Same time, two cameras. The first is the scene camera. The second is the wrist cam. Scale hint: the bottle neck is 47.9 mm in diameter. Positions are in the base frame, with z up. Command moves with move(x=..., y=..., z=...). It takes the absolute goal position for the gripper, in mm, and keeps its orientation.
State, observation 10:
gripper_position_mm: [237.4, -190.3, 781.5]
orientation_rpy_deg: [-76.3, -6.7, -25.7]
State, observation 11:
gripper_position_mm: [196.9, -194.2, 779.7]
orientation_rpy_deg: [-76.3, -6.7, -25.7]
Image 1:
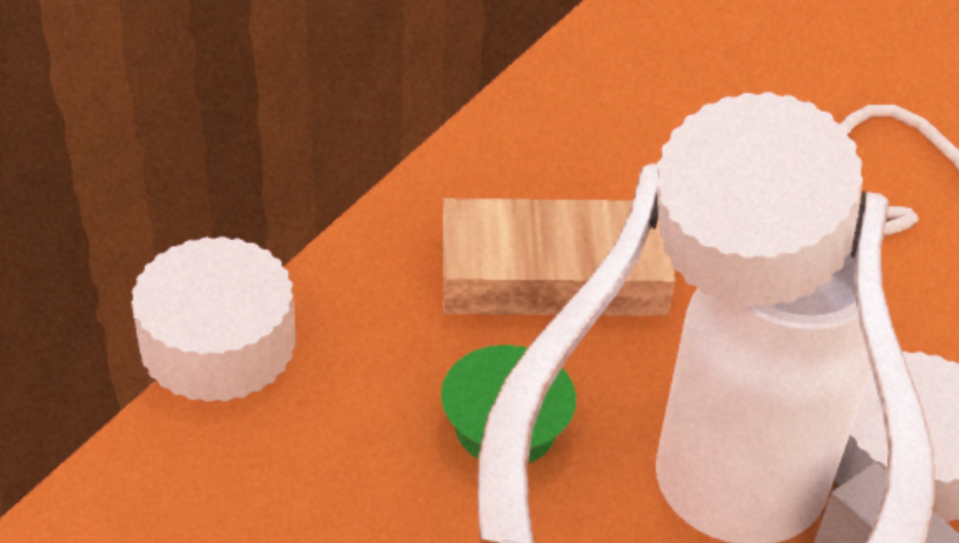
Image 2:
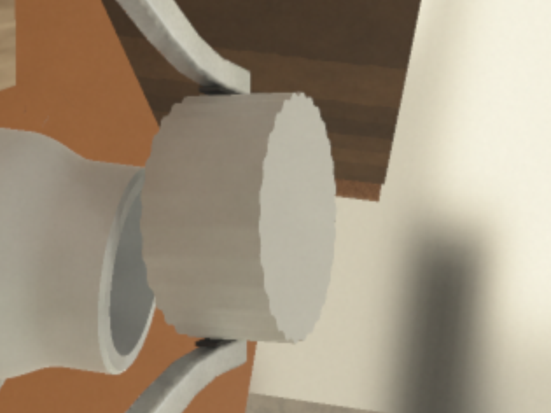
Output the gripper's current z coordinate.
779.7
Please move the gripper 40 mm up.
move(x=196.9, y=-194.2, z=819.7)
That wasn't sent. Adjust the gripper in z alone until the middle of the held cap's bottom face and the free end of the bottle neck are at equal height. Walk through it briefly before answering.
Now at [196.9, -194.2, 779.7]
Move by [0.0, 0.0, -12.8]
x: 196.9 + 0.0 = 196.9
y: -194.2 + 0.0 = -194.2
z: 779.7 - 12.8 = 766.9
So: move(x=196.9, y=-194.2, z=766.9)
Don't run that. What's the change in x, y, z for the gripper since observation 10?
[-40.5, -3.9, -1.8]
